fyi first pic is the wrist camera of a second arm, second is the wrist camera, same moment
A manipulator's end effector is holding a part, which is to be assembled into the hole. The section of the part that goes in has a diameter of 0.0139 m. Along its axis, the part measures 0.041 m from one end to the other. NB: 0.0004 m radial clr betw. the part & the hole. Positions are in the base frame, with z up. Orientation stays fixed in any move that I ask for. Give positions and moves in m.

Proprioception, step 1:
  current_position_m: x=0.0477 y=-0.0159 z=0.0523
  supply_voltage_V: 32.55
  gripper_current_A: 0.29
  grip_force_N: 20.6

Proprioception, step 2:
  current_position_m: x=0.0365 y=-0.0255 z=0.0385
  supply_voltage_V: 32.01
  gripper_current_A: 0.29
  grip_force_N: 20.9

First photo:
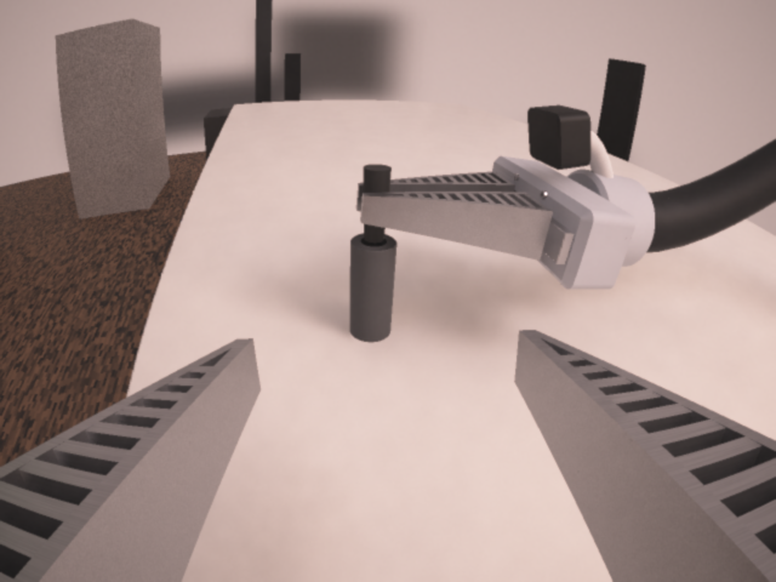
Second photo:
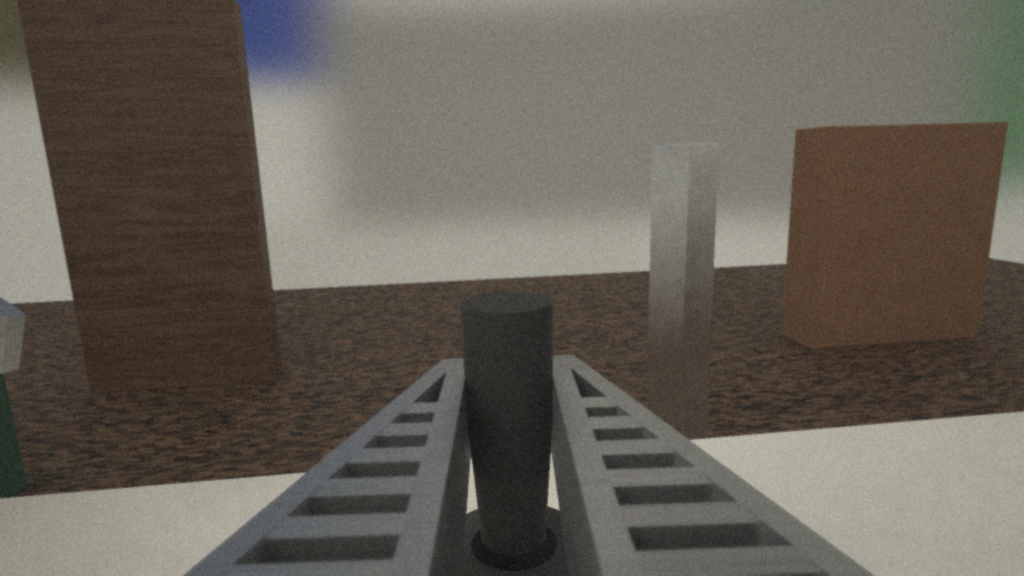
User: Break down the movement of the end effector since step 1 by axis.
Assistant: x=-0.0112 y=-0.0096 z=-0.0138
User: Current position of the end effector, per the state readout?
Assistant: x=0.0365 y=-0.0255 z=0.0385
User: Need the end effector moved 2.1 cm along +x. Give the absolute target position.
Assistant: x=0.0575 y=-0.0255 z=0.0385
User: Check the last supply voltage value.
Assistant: 32.01 V
